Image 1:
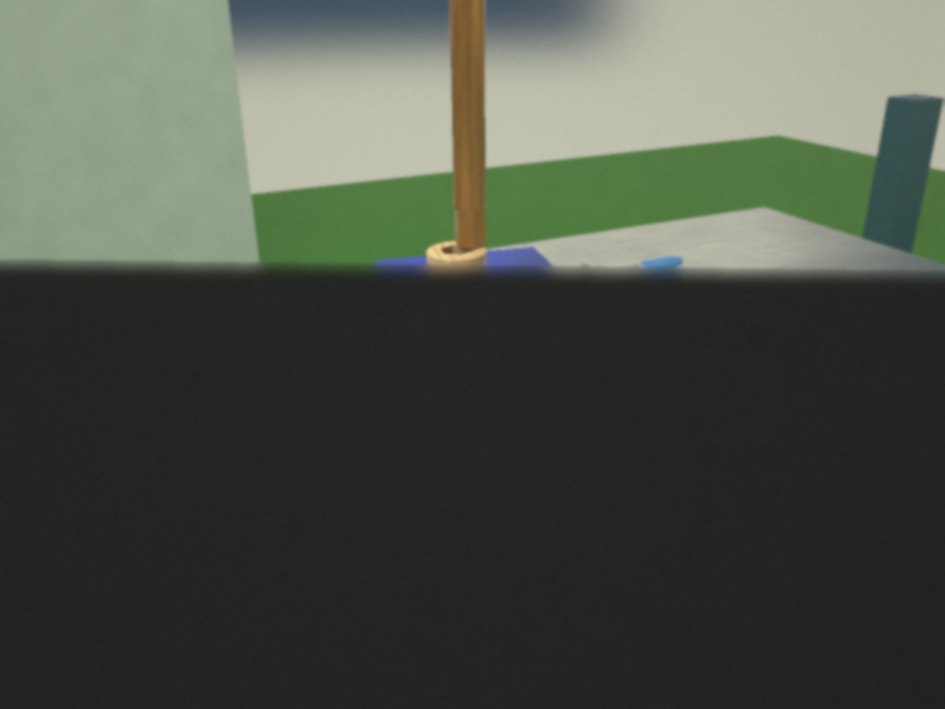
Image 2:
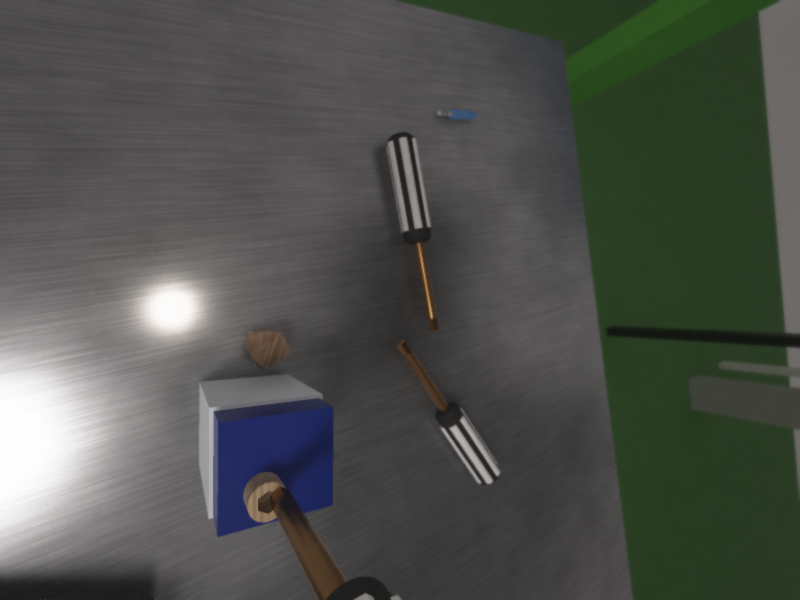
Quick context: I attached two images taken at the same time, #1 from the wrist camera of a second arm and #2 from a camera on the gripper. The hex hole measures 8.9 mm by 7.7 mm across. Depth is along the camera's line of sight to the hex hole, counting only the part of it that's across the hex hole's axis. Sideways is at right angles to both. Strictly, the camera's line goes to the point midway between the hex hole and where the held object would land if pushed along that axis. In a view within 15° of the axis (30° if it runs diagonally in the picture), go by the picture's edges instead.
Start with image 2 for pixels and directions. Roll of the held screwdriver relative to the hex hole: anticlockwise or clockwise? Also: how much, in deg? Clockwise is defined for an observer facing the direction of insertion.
Clockwise, 1°
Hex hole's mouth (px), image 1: (456, 249)
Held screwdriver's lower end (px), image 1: (470, 246)
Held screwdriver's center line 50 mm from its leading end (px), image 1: (467, 36)
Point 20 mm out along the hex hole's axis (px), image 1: (455, 170)
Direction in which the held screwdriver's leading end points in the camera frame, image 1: [0.01, 0.91, 0.41]
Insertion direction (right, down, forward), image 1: [0.01, 0.91, 0.41]
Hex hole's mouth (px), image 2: (268, 502)
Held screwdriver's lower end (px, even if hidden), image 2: (279, 496)
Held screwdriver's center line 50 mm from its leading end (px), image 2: (322, 572)
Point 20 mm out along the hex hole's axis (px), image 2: (281, 528)
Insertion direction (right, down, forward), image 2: [-0.51, 0.01, 0.86]
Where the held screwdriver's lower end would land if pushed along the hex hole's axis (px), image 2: (279, 496)
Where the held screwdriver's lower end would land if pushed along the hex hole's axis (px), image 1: (470, 246)
